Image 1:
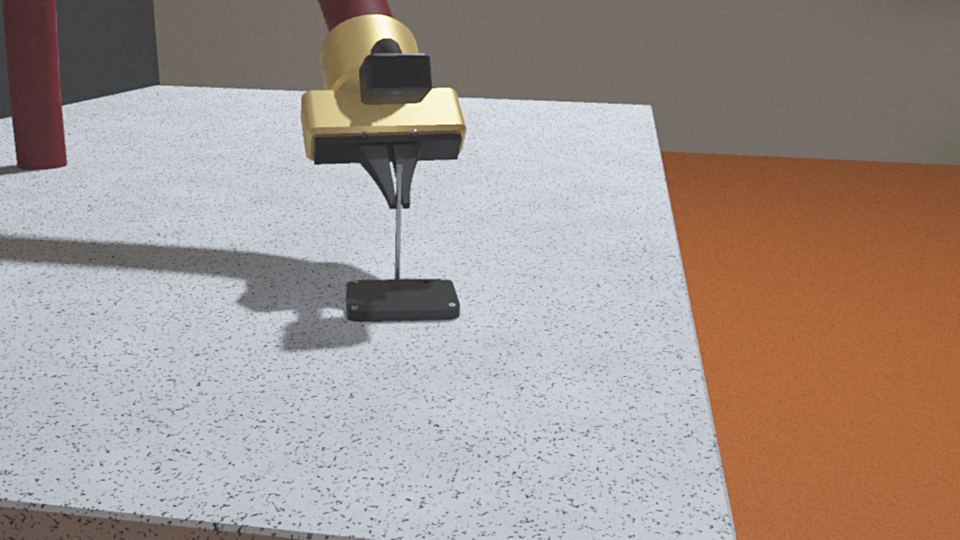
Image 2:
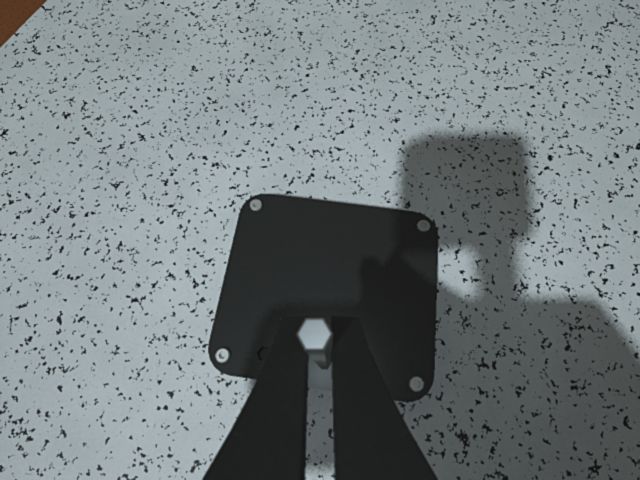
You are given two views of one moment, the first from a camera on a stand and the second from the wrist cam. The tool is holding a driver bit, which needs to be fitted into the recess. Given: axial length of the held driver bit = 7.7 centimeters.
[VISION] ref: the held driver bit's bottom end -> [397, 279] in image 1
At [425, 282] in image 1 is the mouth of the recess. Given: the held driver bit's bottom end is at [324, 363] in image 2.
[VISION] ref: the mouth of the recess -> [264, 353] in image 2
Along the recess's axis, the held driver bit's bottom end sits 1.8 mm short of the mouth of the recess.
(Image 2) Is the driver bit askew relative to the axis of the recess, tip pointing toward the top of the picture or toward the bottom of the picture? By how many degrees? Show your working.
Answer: Tip at [324, 363]
50 mm back along its center line: [320, 352]
If it were straight, that would be at [326, 355]
The difference has a component of 3.2 px toward the top of the picture
At about 6.03 px/mm, that's 3.2 / 6.03 = 0.5 mm
Its tail end leans asin(0.5 / 50) = 1° that way, so its tip points toward the bottom of the picture
Final answer: down, 1°
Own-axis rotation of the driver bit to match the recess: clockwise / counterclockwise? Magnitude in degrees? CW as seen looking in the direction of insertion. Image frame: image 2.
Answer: clockwise, 8°
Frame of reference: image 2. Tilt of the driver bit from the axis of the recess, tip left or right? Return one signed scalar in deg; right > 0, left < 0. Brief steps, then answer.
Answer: Tip at [324, 363]
50 mm back along its center line: [320, 352]
If it were straight, that would be at [326, 355]
The difference has a component of 5.6 px left
At about 5.76 px/mm, that's 5.6 / 5.76 = 1.0 mm
Its tail end leans asin(1.0 / 50) = 1° that way, so its tip points right
Final answer: 1
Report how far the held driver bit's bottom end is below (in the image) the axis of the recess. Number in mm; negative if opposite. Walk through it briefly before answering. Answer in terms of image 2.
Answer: Tip at [324, 363], recess at [264, 353]
Gap along the axis ≈ 1.8 mm
Pushed straight in, it lands at [324, 363]
Its miss has a component of 9.8 px toward the bottom of the picture
Scale that way ≈ 3.41 px/mm
Offset = 9.8 / 3.41 = 2.9 mm
Final answer: 2.9
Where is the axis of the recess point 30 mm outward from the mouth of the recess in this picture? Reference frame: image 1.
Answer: [426, 238]
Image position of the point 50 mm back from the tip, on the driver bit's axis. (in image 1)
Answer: [398, 206]
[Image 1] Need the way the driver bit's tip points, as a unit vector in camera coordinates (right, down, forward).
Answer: [-0.04, 0.95, 0.30]
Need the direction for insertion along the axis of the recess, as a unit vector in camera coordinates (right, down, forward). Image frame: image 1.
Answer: [-0.02, 0.95, 0.30]
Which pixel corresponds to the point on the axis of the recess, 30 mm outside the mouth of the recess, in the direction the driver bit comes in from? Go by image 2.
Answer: [244, 347]
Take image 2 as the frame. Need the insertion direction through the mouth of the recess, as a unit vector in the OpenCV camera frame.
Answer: [0.01, 0.35, 0.94]
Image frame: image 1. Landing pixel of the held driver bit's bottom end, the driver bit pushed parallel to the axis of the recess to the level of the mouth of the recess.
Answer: [397, 282]
